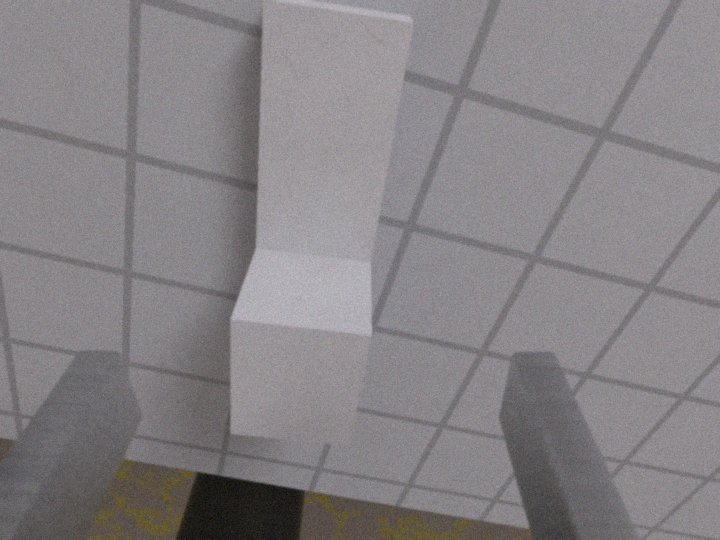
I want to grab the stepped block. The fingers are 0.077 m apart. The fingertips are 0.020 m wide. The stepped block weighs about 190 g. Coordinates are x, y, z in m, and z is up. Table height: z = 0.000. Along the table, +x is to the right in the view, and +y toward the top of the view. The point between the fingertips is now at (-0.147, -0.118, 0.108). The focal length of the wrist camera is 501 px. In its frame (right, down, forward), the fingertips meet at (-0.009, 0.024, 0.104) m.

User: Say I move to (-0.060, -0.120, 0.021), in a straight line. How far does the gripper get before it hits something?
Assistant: All the way

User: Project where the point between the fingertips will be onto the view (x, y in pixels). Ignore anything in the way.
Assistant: (584, 208)

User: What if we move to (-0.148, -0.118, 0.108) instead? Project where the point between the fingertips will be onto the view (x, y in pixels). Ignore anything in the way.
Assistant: (313, 384)

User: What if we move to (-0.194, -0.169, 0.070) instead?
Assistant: (193, 408)

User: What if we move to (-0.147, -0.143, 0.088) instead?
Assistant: (328, 394)
